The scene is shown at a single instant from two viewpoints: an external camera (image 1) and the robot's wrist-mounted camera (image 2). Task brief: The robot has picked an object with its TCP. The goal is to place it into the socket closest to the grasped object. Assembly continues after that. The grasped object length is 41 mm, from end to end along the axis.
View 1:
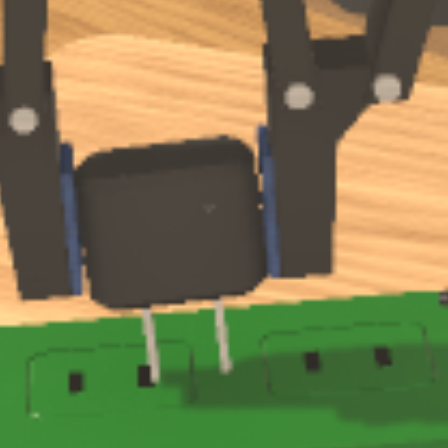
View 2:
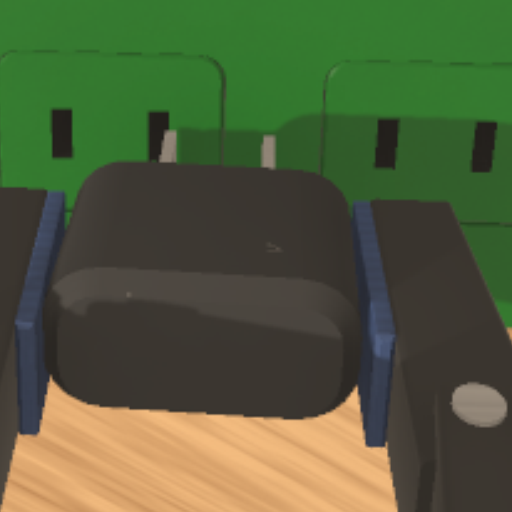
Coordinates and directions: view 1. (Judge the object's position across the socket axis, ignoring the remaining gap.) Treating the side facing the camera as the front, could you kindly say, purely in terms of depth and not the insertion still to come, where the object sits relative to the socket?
In front of it
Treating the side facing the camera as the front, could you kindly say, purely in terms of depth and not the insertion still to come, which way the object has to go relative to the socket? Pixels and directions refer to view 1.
Toward the back
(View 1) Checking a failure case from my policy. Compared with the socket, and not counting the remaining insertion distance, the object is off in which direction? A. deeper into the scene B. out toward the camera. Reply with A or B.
B
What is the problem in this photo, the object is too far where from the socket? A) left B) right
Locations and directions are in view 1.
B
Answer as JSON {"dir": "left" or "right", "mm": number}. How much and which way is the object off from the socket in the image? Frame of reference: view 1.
{"dir": "right", "mm": 14.5}
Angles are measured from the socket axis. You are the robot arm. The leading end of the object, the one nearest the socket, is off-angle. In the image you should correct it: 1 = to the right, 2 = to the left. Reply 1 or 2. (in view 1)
2
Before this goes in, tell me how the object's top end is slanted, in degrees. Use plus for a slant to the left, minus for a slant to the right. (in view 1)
+2°
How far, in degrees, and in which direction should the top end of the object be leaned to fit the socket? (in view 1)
2° to the right
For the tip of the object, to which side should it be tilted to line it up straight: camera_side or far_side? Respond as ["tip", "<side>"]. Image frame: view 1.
["tip", "far_side"]
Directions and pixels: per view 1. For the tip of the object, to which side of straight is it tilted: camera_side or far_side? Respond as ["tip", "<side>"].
["tip", "camera_side"]
